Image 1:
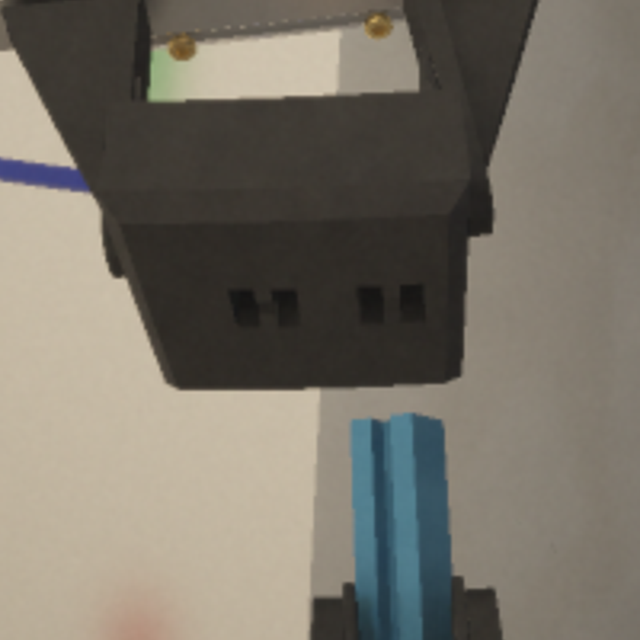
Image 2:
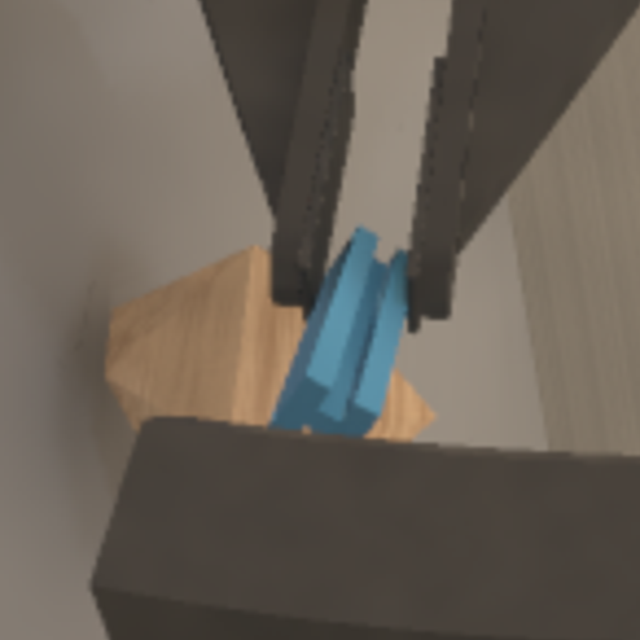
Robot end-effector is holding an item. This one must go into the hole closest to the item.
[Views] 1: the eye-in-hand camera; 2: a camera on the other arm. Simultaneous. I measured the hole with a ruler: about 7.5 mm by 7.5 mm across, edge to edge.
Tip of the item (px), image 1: [397, 420]
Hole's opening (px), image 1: [392, 305]
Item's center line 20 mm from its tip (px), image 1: [405, 606]
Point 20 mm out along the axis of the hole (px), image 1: [400, 463]
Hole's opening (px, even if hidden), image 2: [291, 543]
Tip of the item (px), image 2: [322, 424]
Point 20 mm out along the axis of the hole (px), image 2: [332, 351]
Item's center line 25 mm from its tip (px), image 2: [365, 287]
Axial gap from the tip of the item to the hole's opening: 0.0137 m
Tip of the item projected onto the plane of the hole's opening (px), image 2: [294, 558]
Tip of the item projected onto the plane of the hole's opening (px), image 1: [392, 316]
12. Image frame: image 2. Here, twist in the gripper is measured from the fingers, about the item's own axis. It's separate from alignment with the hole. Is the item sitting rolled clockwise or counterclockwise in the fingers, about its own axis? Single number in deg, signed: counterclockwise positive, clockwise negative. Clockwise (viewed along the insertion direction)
+29
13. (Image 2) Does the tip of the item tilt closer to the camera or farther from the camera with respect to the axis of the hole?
Closer
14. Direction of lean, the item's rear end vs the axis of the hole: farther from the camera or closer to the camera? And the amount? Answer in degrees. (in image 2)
Farther, 19°
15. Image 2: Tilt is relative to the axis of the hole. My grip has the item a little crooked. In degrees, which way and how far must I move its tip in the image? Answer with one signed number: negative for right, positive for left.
-3°
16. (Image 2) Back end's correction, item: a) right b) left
b
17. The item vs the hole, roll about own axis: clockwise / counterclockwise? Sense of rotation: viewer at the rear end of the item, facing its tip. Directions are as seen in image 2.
Counterclockwise
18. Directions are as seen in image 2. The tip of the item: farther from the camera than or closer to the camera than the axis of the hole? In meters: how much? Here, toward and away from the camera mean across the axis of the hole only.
Farther, 0.0023 m
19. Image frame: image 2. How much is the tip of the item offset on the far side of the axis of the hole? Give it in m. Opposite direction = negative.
+0.0023
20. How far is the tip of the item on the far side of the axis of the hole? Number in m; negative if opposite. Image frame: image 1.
+0.0023
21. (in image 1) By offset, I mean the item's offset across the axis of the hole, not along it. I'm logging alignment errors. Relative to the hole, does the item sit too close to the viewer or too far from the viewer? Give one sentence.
It sits too far from the viewer.
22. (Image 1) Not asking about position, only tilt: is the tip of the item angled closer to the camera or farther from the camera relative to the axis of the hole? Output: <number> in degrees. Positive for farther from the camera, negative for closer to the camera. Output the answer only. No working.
-19
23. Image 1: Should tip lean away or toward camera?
away
